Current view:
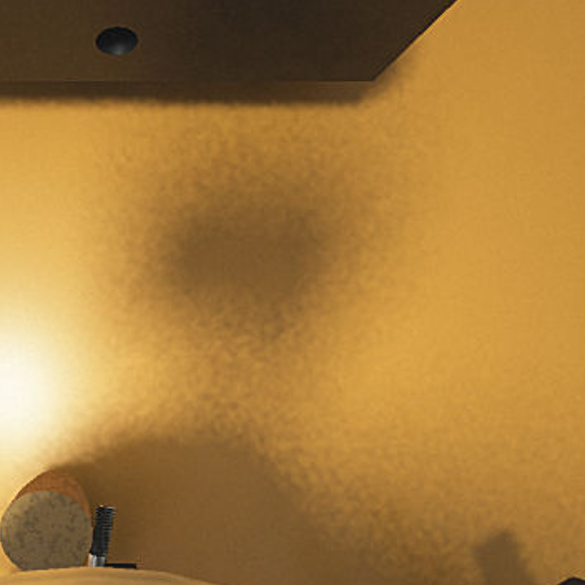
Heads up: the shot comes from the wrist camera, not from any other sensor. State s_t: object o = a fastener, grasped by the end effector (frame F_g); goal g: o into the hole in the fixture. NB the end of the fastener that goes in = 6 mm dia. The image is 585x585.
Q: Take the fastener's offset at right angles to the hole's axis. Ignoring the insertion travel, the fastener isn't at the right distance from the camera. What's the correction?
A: Bring it closer to the camera.
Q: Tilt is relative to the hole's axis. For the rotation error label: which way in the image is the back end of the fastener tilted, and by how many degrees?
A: Left, 9°
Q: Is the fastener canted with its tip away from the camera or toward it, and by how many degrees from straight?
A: Tip away from the camera, 11°
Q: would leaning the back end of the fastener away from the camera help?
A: yes
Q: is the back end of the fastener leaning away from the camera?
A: no
